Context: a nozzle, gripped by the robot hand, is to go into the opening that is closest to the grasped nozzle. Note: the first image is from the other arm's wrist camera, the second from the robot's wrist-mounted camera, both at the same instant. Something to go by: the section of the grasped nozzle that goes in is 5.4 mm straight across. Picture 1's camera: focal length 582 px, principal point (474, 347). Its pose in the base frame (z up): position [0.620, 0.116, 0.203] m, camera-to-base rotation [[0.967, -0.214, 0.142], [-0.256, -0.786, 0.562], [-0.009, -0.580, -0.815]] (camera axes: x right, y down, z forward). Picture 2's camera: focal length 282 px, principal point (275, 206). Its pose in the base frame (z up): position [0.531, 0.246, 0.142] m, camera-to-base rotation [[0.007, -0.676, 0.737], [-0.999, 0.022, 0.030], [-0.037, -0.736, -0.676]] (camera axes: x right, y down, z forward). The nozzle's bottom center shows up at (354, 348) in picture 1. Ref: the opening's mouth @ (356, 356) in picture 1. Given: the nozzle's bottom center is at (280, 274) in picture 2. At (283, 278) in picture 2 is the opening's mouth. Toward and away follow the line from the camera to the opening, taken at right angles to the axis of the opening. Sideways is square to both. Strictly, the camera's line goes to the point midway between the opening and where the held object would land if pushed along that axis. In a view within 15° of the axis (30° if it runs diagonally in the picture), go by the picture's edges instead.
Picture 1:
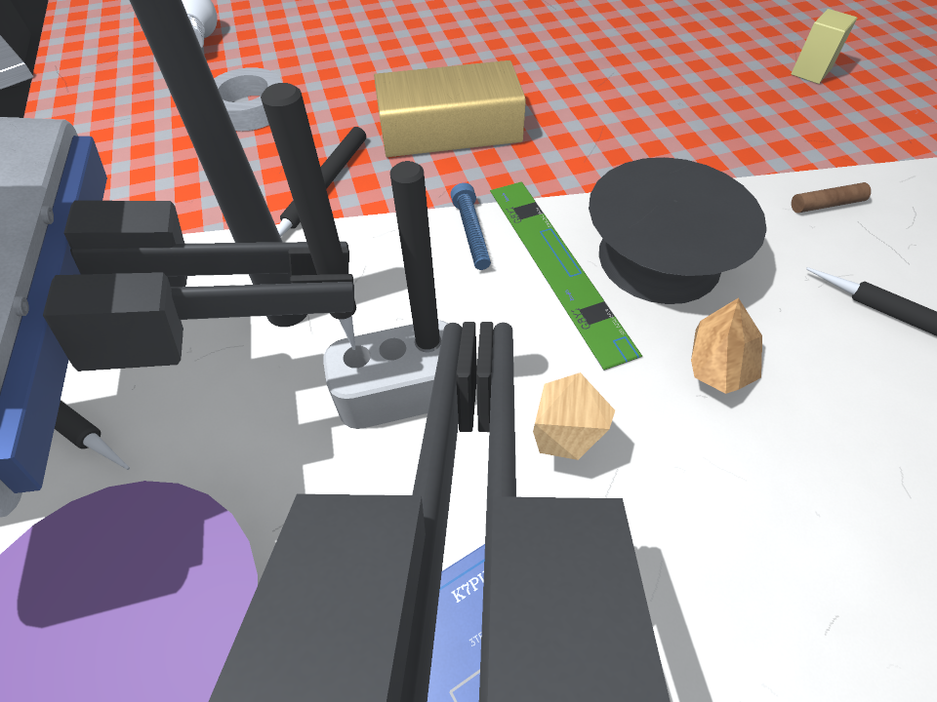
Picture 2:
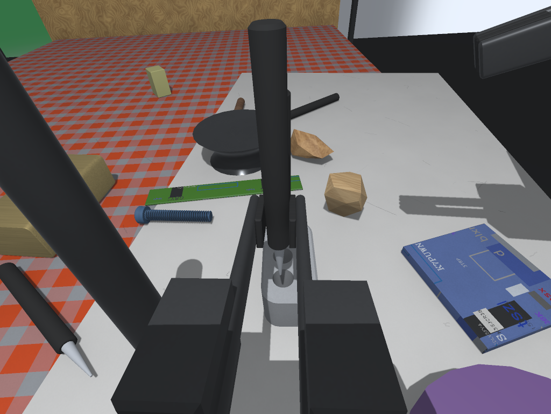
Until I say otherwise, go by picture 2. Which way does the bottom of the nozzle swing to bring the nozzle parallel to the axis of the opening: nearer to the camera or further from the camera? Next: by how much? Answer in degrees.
0°
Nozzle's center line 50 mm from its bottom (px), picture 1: (326, 251)
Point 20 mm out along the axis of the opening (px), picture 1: (346, 324)
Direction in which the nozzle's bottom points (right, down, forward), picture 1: [0.00, 0.59, 0.81]
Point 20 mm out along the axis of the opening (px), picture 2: (282, 252)
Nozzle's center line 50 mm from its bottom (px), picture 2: (275, 191)
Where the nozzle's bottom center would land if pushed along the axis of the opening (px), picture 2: (280, 278)
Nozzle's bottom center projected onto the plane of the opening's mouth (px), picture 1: (356, 354)
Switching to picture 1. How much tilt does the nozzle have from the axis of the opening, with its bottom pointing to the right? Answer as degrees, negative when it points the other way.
-1
